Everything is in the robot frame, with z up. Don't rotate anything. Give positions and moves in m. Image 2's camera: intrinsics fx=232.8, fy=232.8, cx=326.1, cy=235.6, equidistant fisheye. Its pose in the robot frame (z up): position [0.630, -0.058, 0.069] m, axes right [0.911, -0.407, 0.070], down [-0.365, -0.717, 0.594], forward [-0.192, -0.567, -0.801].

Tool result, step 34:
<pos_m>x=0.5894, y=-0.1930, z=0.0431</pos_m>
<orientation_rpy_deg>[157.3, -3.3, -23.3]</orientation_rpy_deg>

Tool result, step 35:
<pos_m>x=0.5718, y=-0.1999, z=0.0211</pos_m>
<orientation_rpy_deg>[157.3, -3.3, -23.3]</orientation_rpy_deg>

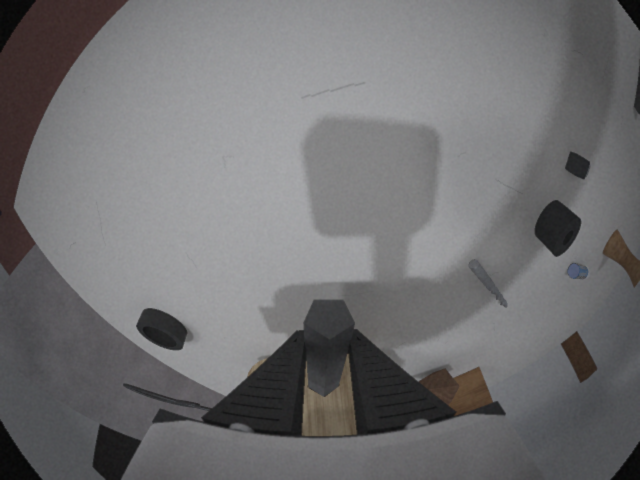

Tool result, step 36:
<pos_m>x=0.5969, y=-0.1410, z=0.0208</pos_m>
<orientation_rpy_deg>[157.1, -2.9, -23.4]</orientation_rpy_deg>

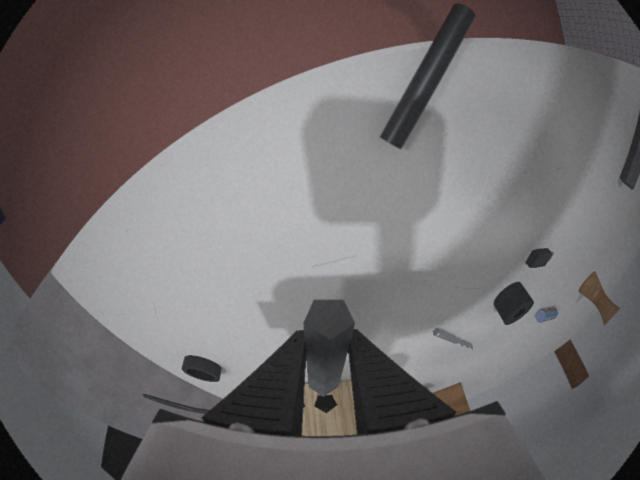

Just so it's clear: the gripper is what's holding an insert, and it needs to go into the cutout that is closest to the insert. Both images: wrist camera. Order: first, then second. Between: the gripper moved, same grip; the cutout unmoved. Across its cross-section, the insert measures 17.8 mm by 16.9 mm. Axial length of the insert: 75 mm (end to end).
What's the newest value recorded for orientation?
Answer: [157.1, -2.9, -23.4]
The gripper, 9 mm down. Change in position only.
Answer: x=0.0000, y=0.0000, z=-0.0090
